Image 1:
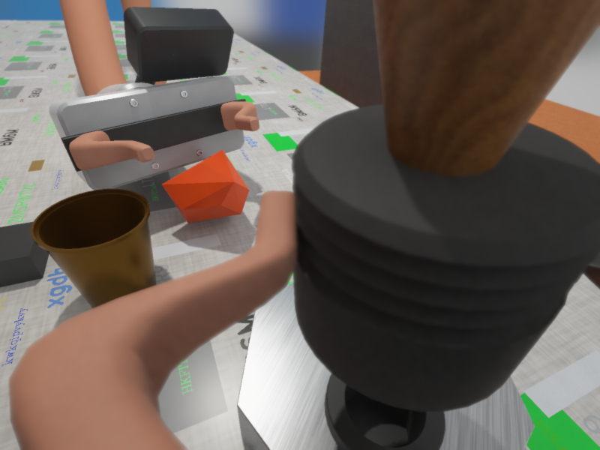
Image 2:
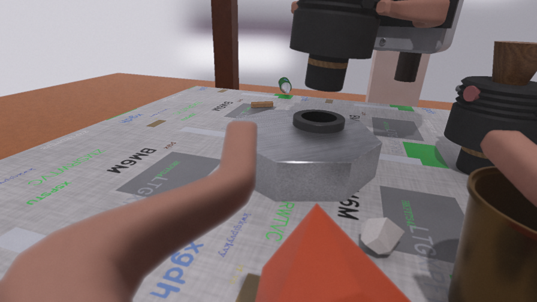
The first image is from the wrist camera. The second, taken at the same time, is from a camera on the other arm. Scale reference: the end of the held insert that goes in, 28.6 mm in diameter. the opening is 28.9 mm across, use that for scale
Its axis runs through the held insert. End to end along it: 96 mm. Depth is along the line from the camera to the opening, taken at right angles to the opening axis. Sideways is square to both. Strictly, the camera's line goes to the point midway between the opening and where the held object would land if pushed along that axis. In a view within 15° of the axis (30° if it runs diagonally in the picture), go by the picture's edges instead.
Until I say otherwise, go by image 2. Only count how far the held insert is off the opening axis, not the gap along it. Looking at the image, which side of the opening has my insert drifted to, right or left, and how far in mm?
Right, 1 mm

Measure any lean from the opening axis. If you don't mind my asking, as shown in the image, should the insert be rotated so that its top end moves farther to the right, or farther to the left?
Its top end should move 4° farther to the left.

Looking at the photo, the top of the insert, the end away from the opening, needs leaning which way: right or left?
left

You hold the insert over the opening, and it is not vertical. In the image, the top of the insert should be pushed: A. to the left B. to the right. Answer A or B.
A

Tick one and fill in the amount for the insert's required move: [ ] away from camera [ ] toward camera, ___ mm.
Away from camera, 6 mm

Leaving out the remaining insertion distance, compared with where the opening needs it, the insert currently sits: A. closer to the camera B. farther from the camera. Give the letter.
A

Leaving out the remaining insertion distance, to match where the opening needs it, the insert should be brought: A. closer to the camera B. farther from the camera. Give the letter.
B
